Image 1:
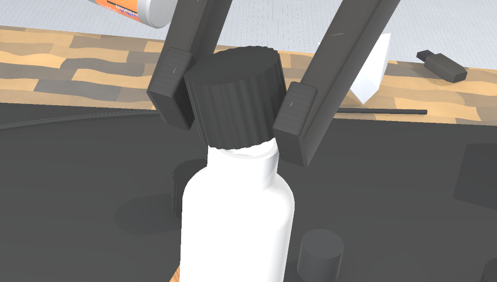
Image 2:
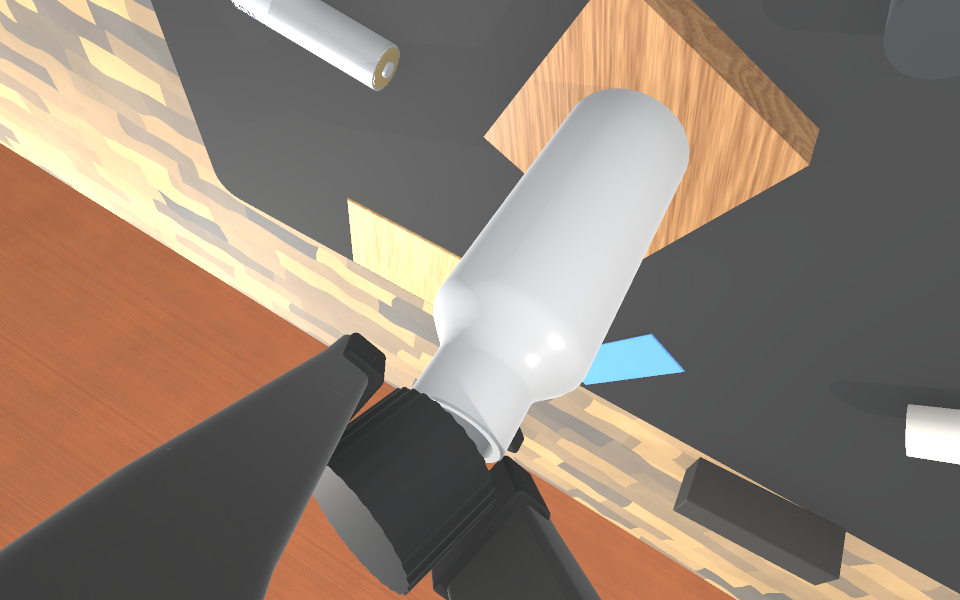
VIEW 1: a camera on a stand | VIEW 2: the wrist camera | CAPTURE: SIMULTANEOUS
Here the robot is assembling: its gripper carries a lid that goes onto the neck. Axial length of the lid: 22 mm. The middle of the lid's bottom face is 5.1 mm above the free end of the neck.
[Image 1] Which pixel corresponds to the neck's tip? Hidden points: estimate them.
(244, 138)

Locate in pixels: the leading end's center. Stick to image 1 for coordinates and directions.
(245, 126)

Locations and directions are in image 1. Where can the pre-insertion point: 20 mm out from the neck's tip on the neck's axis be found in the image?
(249, 87)

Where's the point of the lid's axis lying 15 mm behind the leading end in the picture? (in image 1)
(236, 85)

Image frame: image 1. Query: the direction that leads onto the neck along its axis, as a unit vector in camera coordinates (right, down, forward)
[-0.08, 0.82, 0.57]

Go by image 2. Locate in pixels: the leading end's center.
(439, 450)

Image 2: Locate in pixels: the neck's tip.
(451, 430)

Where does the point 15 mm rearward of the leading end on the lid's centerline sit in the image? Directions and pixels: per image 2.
(383, 498)

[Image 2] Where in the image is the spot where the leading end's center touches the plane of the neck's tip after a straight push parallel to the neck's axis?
(451, 430)

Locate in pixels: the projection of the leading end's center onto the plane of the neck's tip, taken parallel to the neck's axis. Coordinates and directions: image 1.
(244, 138)

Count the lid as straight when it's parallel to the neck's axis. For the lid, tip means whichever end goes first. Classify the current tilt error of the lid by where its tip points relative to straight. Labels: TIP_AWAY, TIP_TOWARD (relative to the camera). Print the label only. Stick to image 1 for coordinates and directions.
TIP_TOWARD

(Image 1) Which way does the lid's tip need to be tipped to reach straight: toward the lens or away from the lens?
Away from the lens, by 7°.

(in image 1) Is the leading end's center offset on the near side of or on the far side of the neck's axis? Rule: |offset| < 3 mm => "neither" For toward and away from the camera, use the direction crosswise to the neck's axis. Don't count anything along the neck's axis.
neither
